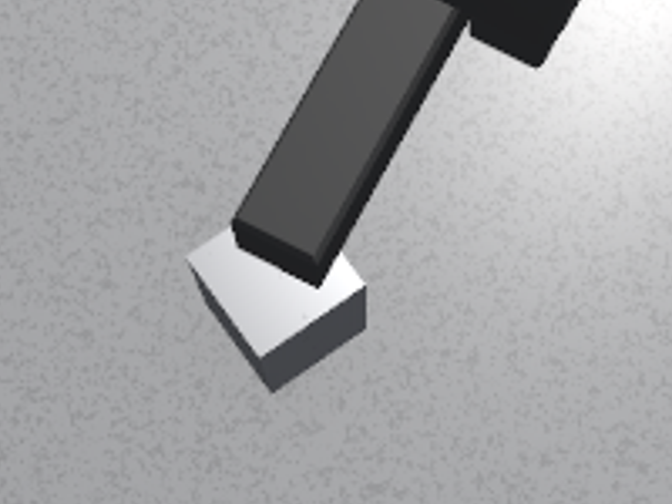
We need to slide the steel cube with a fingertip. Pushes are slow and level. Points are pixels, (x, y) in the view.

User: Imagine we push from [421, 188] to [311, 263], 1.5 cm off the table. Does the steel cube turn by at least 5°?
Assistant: No.
